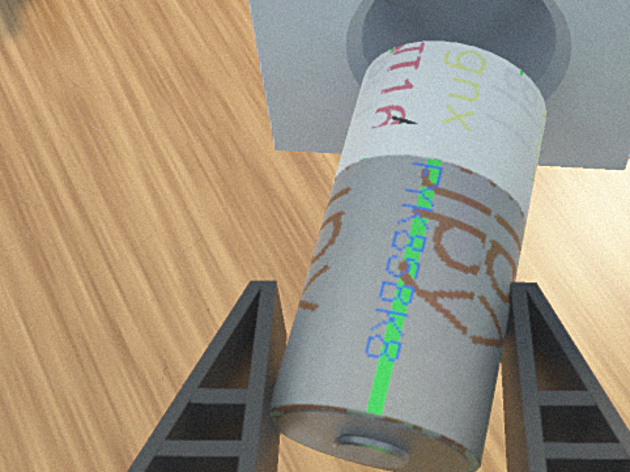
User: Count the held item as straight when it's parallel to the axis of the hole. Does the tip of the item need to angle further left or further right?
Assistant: Further left

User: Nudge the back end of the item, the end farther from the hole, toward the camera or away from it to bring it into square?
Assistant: Toward the camera

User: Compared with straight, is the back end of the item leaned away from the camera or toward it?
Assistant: Away from the camera

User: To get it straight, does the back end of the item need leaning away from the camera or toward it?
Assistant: Toward the camera

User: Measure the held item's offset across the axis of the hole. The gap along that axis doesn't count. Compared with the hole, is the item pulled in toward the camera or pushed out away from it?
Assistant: Pushed out

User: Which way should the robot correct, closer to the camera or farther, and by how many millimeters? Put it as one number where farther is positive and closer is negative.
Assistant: -5 mm
